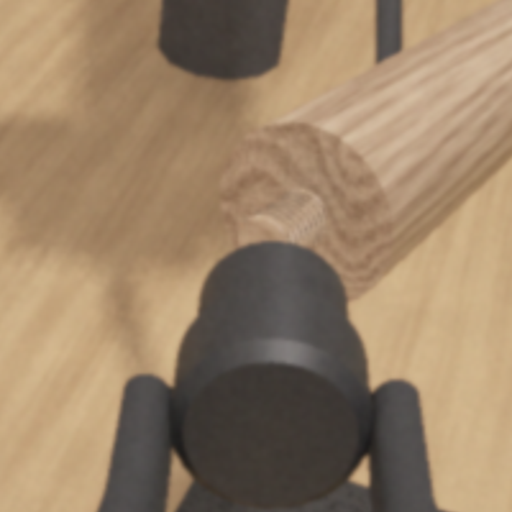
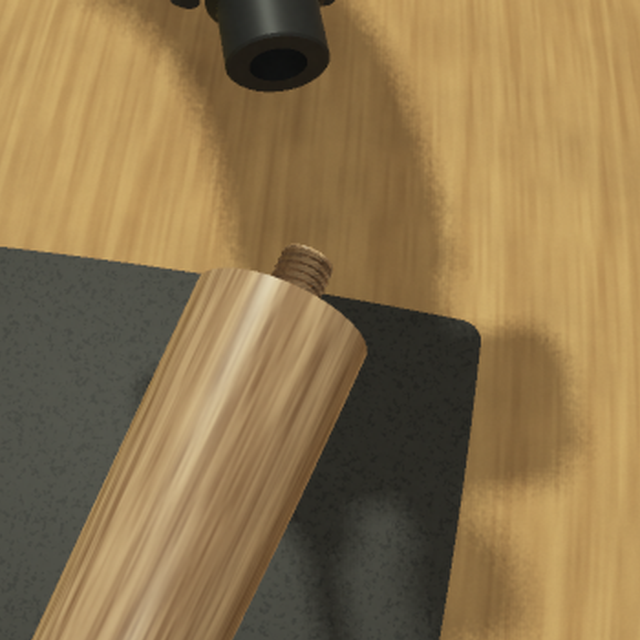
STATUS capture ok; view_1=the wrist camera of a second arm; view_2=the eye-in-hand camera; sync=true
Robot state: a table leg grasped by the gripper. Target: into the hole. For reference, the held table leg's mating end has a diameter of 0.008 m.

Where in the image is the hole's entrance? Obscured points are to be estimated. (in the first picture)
[273, 305]
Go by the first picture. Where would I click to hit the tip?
[262, 245]
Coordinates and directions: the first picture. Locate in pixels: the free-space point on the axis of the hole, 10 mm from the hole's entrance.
[274, 261]
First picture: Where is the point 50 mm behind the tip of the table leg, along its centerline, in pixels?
[432, 125]
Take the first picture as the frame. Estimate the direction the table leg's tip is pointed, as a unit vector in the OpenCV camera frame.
[-0.49, 0.33, -0.81]
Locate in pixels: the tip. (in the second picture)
[309, 258]
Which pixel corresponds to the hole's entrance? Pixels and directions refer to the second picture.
[278, 65]
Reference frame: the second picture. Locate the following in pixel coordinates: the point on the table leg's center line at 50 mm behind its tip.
[161, 576]
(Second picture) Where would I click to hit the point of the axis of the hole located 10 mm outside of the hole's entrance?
[288, 121]
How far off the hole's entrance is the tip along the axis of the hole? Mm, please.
29 mm
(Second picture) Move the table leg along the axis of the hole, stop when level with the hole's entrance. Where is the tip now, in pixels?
[281, 92]
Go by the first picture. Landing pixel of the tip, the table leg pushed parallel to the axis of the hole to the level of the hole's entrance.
[258, 367]
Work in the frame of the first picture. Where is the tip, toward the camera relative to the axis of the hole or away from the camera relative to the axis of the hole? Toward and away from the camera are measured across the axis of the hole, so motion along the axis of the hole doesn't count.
Away
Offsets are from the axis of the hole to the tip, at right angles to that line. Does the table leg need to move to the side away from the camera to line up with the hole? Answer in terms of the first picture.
No
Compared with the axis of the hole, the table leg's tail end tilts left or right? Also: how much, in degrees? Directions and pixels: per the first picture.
Right, 30°
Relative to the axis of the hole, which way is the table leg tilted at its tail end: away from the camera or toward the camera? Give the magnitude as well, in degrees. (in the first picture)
Away, 1°
